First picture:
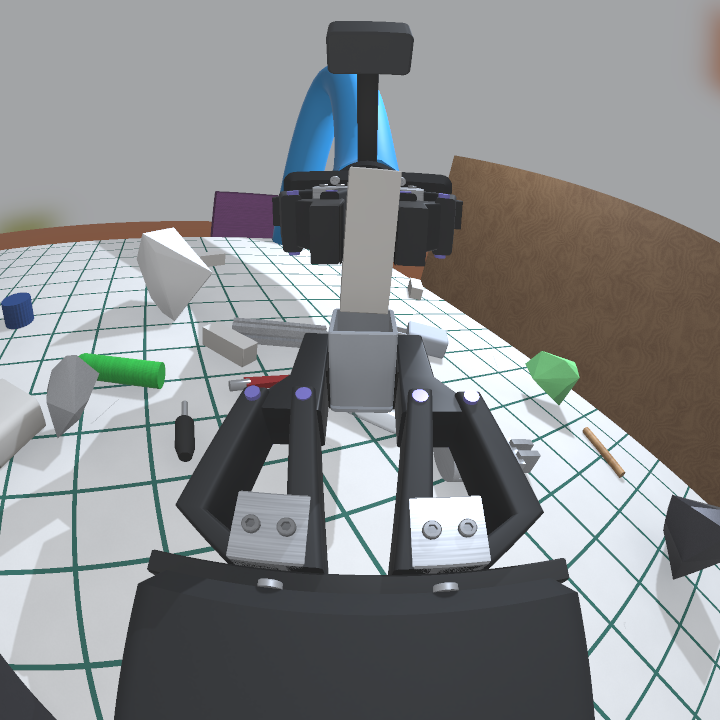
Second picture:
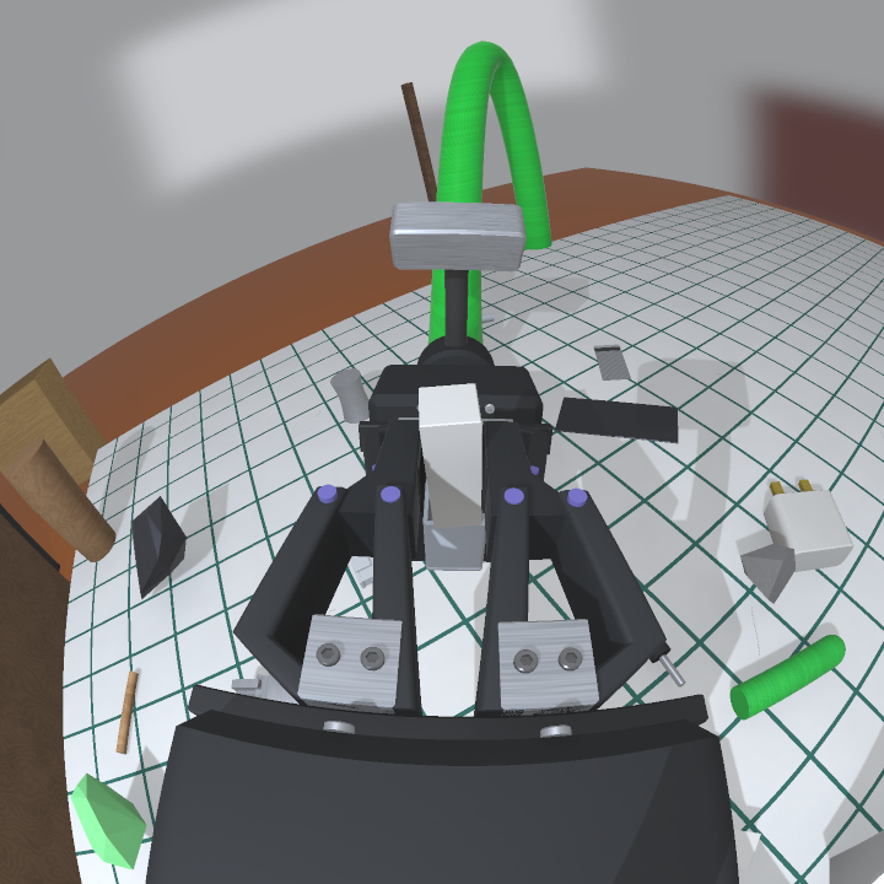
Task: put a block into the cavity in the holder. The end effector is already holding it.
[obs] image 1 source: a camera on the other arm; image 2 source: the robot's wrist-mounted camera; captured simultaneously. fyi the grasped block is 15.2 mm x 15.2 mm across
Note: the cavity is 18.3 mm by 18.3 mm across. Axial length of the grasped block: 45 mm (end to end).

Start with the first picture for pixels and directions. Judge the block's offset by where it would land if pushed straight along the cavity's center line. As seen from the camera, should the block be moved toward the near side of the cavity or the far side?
near
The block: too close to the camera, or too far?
Too far
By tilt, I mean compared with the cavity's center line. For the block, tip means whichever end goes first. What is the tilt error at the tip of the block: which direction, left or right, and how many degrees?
Left, 3°
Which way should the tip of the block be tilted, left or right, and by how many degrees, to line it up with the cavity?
Right, 3 degrees
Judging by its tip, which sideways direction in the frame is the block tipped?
Left
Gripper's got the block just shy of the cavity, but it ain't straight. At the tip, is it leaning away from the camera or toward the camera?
Toward
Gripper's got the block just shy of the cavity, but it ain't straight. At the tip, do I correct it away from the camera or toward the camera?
Away
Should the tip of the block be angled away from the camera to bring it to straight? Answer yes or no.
yes
